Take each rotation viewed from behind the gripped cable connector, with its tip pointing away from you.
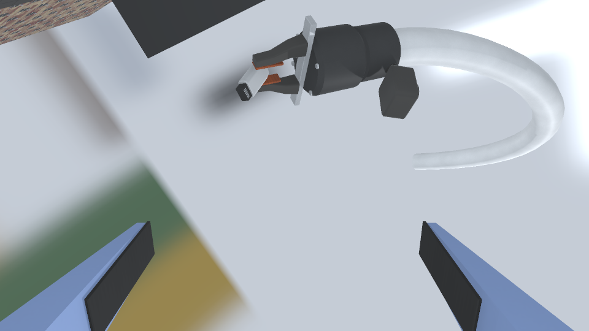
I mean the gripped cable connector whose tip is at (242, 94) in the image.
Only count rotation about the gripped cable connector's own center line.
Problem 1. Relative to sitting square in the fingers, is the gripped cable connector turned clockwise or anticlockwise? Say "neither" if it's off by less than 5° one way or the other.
clockwise
